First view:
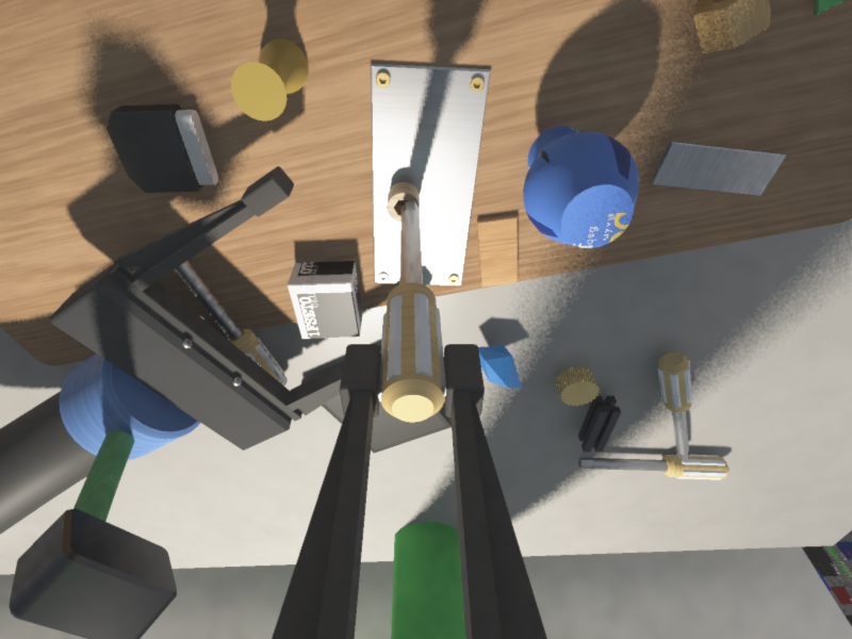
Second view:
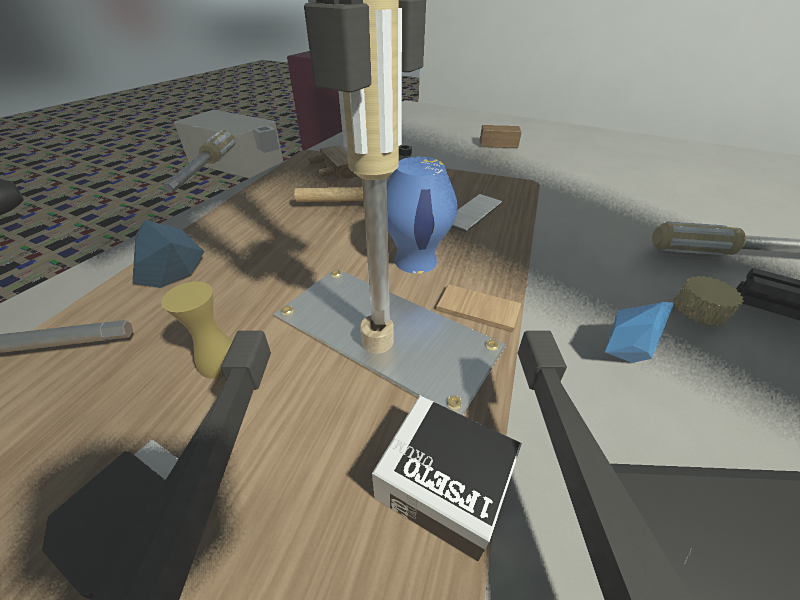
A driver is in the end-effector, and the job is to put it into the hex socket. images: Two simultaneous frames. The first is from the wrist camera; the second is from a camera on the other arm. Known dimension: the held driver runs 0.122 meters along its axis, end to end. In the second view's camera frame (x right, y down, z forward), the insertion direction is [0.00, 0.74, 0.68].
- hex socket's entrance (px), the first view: (403, 207)
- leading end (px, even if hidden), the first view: (410, 208)
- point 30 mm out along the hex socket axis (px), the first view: (401, 239)
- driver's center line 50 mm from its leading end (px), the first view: (411, 265)
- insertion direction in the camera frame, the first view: [-0.01, -0.65, 0.76]
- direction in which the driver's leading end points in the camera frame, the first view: [-0.02, -0.63, 0.77]
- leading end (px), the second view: (380, 319)
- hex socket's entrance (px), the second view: (376, 325)
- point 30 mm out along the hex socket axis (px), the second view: (374, 275)
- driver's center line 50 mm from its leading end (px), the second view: (376, 227)
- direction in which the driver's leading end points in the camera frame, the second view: [0.00, 0.75, 0.66]
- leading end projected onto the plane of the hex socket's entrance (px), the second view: (380, 320)
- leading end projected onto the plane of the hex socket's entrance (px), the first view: (410, 207)
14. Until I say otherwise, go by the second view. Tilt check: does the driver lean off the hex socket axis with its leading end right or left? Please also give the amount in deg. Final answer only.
0°
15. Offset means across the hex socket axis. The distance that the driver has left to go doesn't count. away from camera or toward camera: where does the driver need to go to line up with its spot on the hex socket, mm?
toward camera, 2.8 mm
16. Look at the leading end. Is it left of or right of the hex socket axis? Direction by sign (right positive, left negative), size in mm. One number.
2.0
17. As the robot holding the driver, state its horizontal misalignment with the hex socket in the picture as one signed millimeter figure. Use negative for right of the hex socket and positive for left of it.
-2.0 mm
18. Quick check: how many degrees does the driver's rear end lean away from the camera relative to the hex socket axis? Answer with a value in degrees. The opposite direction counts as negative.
1
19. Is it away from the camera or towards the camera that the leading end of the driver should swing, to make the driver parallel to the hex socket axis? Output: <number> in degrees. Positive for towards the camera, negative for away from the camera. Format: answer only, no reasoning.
-1
